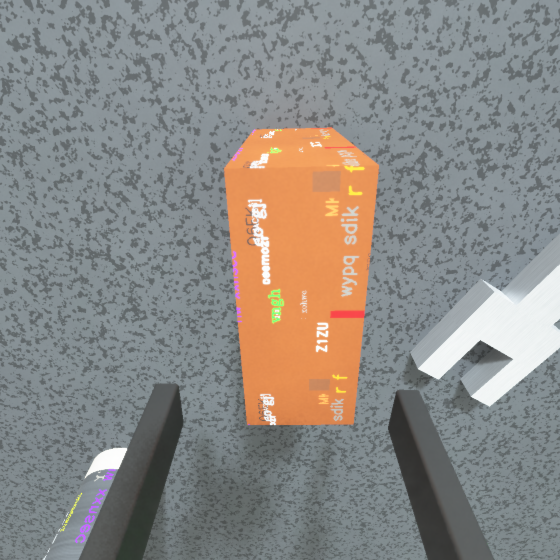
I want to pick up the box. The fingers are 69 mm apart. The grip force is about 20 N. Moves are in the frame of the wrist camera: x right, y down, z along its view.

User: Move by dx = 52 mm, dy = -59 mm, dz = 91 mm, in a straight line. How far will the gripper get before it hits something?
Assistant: About 54 mm

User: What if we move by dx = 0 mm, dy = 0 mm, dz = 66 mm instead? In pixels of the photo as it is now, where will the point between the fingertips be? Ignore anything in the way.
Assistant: (284, 362)

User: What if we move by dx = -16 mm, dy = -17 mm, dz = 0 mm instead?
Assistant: (237, 354)

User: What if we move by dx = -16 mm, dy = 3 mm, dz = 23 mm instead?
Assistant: (245, 394)

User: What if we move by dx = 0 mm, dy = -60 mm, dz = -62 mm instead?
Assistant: (293, 168)
